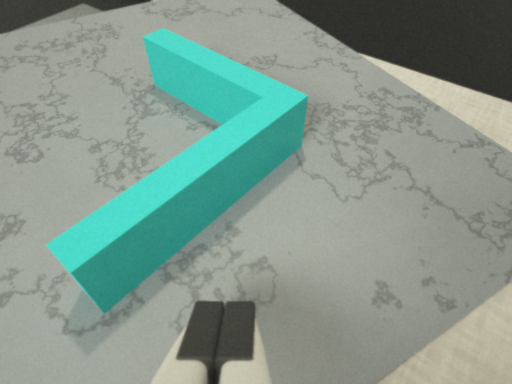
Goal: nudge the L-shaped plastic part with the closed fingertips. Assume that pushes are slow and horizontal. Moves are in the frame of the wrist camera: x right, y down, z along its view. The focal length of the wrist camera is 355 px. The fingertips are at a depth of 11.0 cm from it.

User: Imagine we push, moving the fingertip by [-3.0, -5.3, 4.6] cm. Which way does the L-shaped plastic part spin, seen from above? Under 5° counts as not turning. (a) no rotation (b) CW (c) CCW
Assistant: b

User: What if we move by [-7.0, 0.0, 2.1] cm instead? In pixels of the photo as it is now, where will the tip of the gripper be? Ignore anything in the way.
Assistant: [40, 302]

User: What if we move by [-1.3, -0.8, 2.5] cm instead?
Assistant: [197, 277]
